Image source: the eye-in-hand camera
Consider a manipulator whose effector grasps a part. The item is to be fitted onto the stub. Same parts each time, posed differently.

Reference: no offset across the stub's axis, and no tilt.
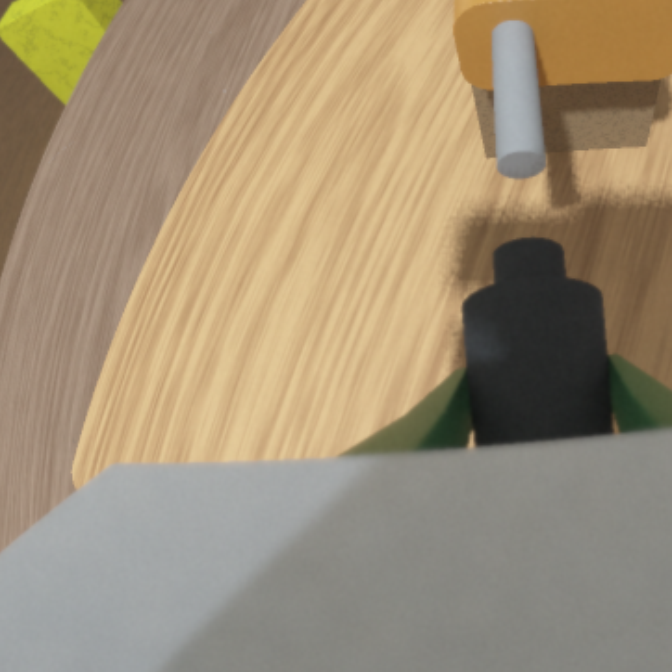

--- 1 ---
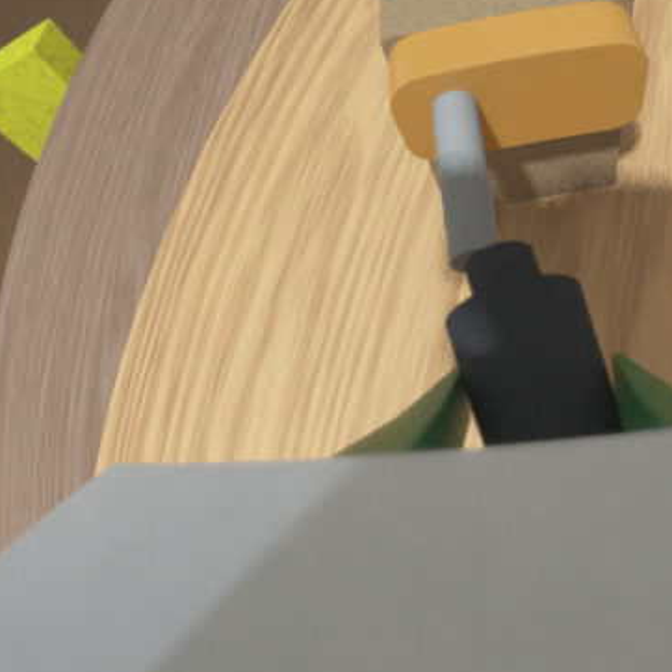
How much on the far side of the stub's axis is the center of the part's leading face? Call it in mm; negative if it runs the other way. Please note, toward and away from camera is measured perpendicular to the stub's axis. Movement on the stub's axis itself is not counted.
-1.6
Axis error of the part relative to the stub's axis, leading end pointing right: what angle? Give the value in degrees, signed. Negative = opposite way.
-6
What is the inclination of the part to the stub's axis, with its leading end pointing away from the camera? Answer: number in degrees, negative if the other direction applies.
0
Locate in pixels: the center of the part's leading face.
(498, 258)

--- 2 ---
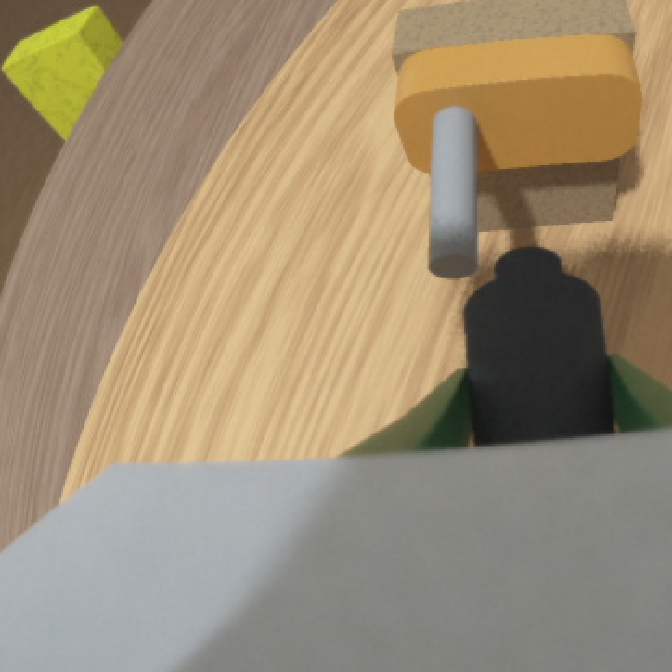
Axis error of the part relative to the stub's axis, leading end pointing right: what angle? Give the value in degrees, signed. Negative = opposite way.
0
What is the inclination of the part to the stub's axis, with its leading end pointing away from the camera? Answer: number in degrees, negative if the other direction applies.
+8
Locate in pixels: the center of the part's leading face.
(528, 266)

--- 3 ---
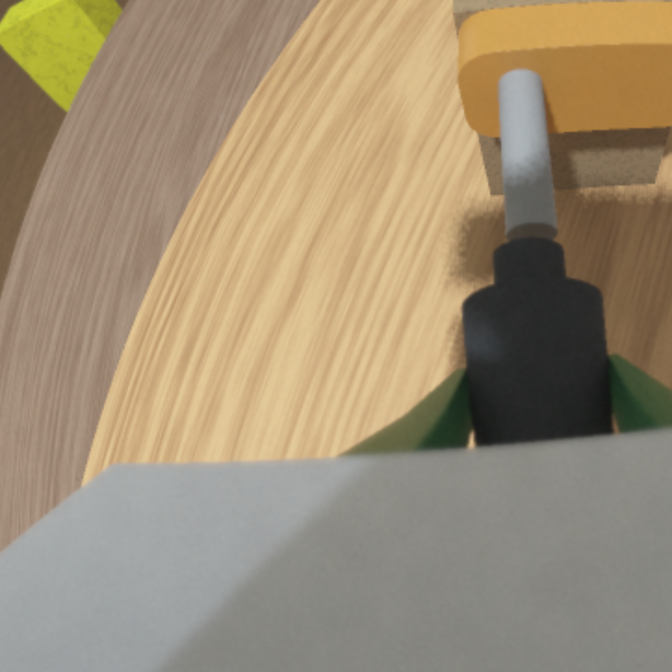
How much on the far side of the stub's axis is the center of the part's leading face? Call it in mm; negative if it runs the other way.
-2.4
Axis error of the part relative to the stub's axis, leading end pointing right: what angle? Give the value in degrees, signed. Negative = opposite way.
0
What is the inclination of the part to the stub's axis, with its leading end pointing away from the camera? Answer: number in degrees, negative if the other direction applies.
0
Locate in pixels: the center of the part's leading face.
(528, 252)

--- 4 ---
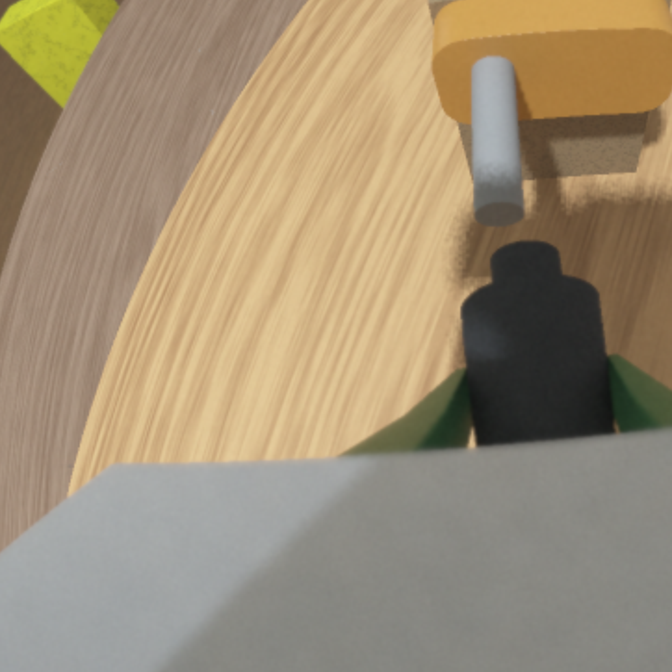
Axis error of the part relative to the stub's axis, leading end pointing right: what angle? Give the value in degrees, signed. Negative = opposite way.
-1
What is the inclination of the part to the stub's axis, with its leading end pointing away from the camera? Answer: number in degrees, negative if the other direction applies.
+5
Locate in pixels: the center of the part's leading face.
(524, 257)
